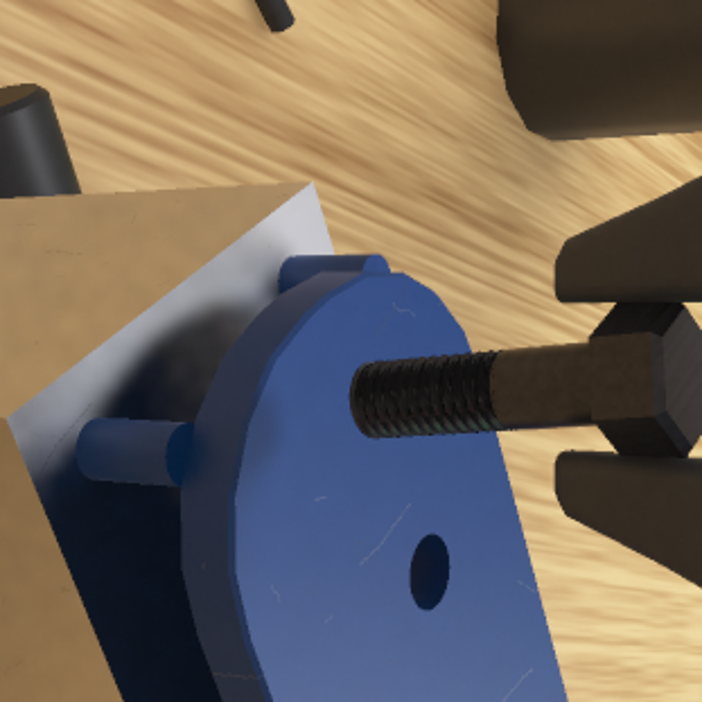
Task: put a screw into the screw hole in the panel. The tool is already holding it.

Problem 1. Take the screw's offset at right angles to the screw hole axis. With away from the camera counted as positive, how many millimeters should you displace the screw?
24.4 mm
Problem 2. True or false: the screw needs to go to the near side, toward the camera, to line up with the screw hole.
False
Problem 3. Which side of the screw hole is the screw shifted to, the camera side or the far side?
The camera side, 24.4 mm.
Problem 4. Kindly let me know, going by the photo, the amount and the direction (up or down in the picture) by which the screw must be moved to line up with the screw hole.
Down, 13.6 mm
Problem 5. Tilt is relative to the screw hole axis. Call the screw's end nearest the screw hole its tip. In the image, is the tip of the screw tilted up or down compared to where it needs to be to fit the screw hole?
down
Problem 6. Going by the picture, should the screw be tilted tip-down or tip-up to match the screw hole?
tip-up
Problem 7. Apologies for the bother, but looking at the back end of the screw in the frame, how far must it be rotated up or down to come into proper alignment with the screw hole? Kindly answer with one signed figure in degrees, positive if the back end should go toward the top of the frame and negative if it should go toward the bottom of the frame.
-5.3°
